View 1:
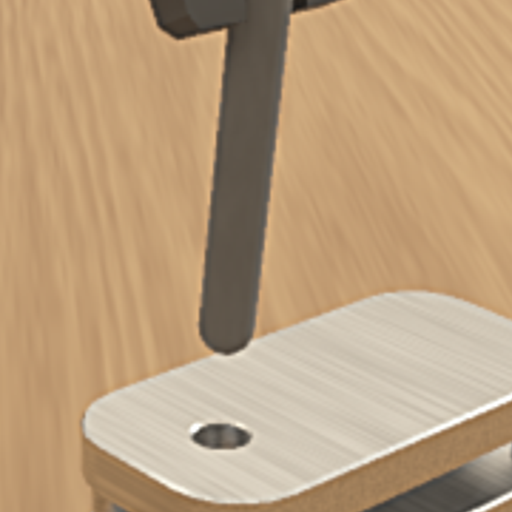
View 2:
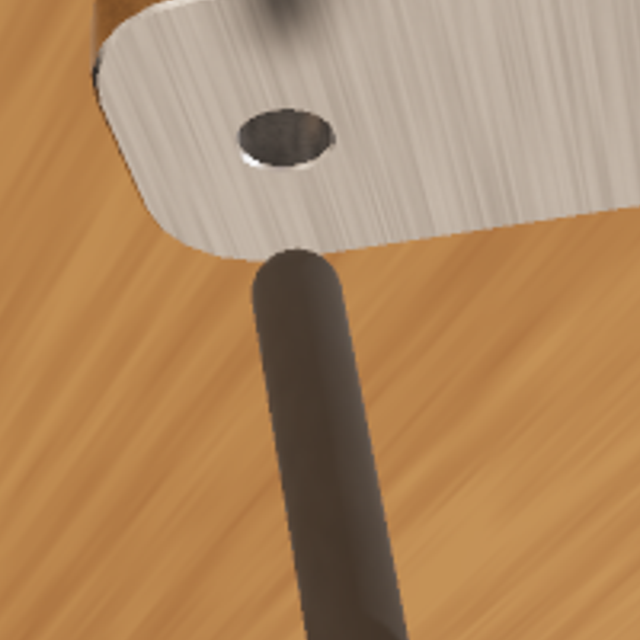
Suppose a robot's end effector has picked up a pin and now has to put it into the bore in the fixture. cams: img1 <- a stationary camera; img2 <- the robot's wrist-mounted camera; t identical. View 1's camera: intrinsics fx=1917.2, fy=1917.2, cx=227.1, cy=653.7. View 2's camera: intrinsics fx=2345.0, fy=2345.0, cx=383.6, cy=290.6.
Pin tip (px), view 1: [223, 352]
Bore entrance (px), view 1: [221, 434]
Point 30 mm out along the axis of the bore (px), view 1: [227, 193]
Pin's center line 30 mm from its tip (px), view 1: [251, 92]
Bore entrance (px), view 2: [285, 141]
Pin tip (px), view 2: [290, 258]
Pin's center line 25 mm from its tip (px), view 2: [342, 553]
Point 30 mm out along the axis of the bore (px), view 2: [301, 485]
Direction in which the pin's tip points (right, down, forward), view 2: [-0.16, -0.80, 0.58]
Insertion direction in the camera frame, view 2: [-0.06, -0.82, 0.57]
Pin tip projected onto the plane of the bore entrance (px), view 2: [285, 142]
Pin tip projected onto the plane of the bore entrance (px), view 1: [221, 435]
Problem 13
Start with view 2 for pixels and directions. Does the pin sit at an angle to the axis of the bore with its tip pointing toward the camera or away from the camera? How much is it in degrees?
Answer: Away, 1°
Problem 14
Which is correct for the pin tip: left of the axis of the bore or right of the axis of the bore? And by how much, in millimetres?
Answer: 0 mm
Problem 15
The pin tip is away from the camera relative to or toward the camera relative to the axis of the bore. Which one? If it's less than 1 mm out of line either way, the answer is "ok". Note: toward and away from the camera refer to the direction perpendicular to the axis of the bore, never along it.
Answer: ok
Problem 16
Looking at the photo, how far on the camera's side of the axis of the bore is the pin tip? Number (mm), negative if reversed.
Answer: 0
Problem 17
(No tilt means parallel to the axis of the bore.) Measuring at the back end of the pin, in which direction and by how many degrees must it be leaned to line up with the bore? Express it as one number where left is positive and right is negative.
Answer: +6°
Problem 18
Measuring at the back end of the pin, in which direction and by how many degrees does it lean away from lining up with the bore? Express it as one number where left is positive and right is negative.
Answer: -6°
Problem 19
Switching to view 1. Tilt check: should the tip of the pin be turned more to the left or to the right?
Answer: right
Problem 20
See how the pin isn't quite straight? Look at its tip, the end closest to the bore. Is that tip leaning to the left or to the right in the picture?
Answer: Left
